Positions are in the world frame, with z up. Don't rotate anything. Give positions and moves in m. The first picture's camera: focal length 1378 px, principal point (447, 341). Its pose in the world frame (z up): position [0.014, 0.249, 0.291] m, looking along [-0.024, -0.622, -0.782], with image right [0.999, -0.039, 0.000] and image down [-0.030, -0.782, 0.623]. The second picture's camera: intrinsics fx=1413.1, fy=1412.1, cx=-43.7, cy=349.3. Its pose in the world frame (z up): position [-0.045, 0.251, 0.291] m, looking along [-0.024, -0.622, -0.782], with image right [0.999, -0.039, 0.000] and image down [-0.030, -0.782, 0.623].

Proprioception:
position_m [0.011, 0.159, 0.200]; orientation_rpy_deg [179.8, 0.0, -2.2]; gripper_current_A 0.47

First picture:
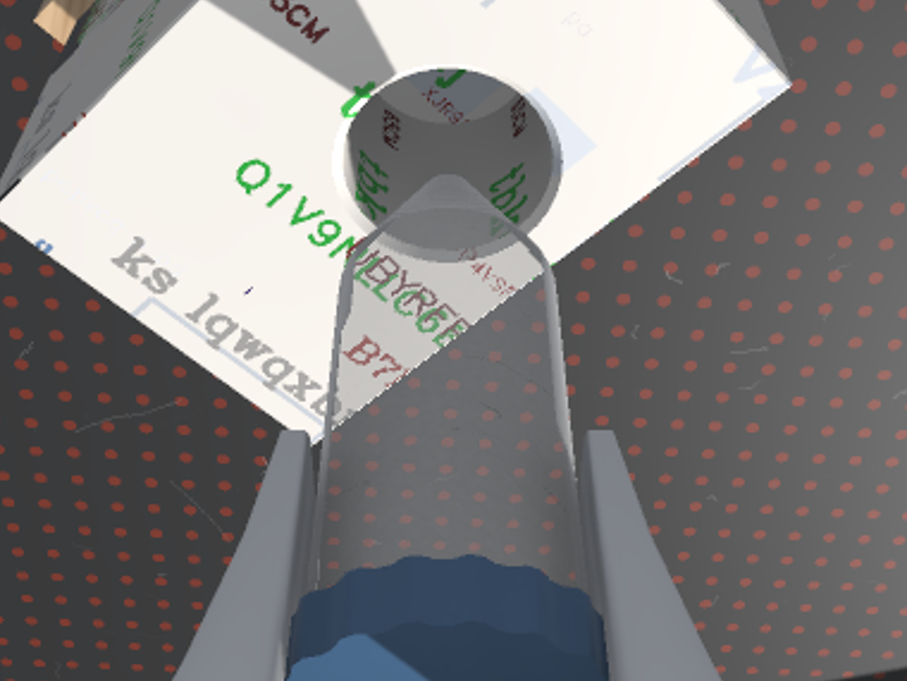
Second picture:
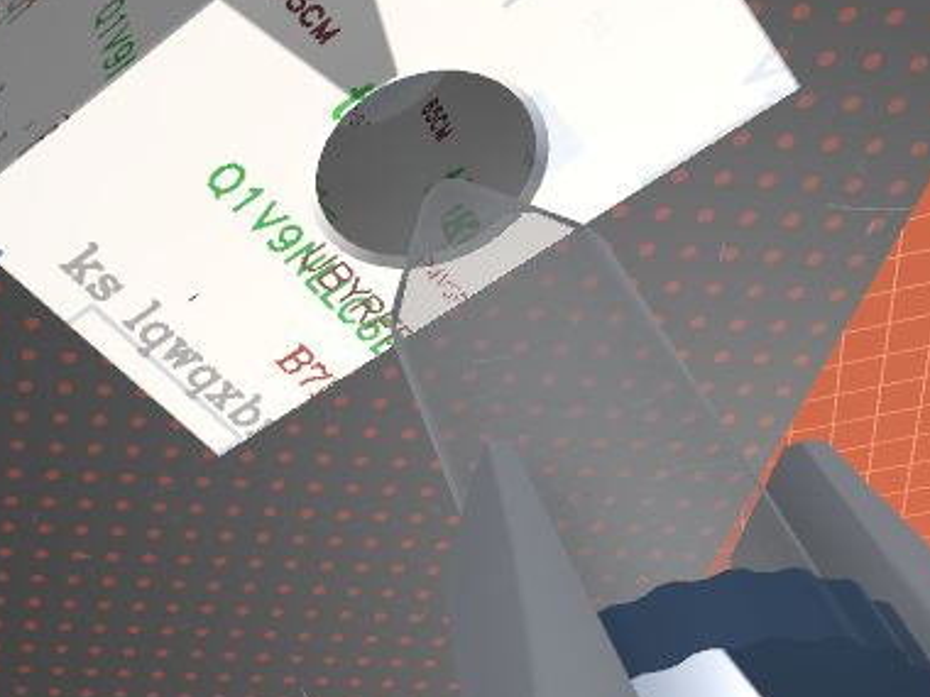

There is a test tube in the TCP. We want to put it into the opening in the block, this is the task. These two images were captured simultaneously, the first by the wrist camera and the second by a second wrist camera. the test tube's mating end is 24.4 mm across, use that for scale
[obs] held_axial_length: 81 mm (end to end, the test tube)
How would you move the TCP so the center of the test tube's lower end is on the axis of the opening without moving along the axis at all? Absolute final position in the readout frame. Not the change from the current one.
[0.011, 0.157, 0.200]
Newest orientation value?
[179.8, 0.0, -2.2]
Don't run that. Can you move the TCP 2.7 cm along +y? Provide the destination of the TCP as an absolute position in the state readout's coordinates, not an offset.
[0.011, 0.186, 0.200]
